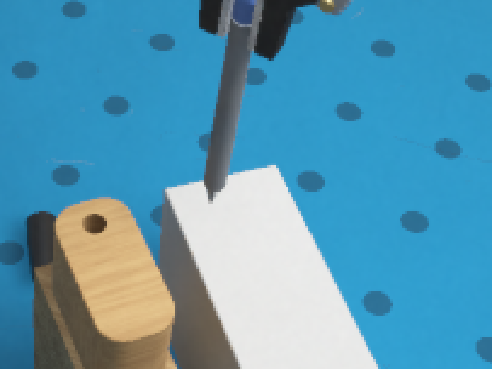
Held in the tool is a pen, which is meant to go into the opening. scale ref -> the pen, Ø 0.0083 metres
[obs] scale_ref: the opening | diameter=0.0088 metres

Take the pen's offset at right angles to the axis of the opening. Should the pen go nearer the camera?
Yes
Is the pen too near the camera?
No
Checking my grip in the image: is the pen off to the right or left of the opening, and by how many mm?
Right, 40.6 mm
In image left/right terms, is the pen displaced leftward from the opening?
No
